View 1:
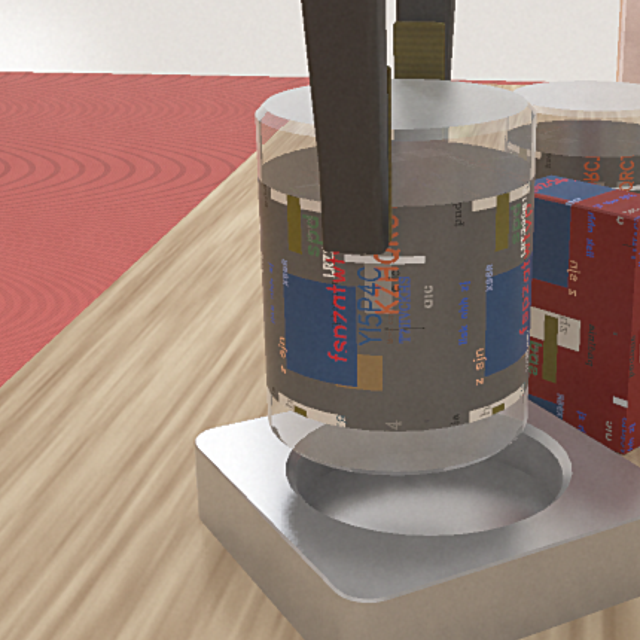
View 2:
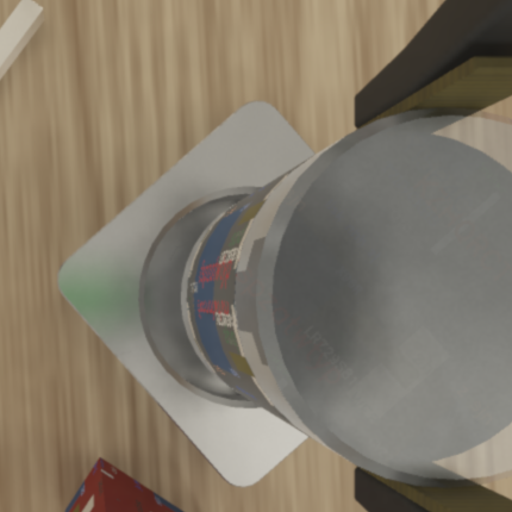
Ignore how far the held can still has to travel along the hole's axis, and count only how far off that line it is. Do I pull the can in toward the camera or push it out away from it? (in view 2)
Pull it in toward the camera, 7.6 mm.
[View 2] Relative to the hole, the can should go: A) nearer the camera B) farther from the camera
A
